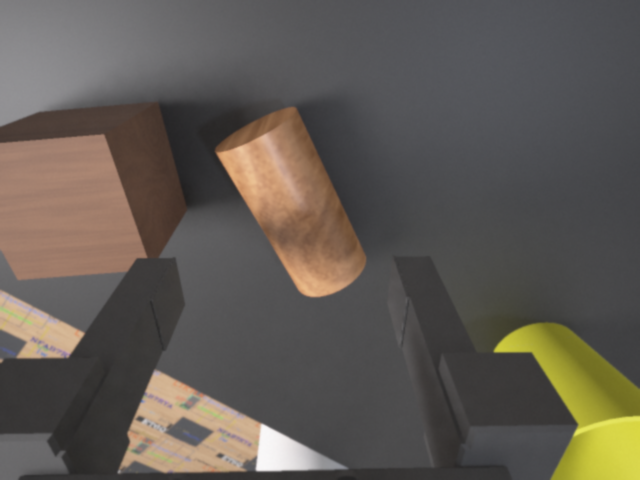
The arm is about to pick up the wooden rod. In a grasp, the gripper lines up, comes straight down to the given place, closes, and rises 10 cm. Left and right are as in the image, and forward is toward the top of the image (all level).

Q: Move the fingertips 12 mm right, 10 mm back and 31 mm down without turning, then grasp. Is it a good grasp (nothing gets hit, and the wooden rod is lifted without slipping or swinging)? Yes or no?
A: No

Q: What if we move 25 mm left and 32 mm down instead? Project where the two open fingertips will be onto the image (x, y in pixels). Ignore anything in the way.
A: (145, 240) and (324, 239)

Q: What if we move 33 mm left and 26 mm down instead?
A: (123, 248) and (307, 247)

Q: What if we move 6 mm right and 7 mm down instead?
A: (200, 271) and (401, 270)

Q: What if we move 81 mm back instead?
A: (209, 413) and (375, 411)

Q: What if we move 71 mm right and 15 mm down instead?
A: (356, 259) and (546, 257)

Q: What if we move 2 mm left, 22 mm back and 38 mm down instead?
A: (205, 272) and (369, 271)

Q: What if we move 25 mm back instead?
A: (191, 329) and (384, 327)
